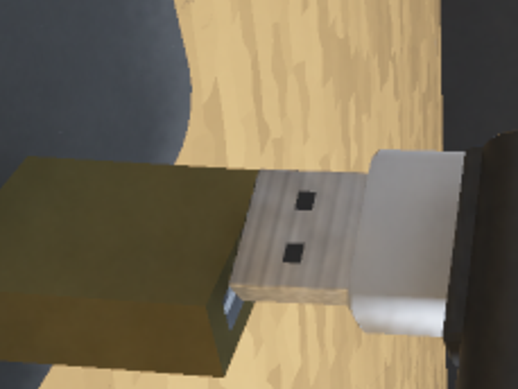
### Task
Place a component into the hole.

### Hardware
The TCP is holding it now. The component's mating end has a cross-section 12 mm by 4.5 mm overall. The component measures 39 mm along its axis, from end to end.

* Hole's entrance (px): (247, 268)
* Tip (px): (249, 233)
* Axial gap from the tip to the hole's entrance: 0.0017 m
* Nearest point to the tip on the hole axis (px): (264, 269)
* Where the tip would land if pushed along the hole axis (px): (232, 232)
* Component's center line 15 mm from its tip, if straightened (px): (397, 242)

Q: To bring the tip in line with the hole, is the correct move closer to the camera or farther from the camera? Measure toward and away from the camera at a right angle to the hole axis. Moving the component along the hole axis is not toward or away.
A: Farther

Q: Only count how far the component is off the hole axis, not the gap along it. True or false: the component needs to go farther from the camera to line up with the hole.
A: True

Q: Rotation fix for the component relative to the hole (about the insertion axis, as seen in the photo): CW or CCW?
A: CW

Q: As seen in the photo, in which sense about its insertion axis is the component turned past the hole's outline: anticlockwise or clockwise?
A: anticlockwise

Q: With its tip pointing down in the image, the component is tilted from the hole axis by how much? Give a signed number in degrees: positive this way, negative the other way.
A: +1

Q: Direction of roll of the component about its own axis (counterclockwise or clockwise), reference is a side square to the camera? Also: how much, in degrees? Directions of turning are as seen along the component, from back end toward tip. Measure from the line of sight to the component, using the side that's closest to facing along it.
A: Clockwise, 21°

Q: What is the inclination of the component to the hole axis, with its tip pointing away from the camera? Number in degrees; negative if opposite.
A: +1

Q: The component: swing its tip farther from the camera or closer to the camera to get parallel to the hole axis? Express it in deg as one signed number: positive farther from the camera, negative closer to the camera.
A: -1
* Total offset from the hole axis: 0.0070 m
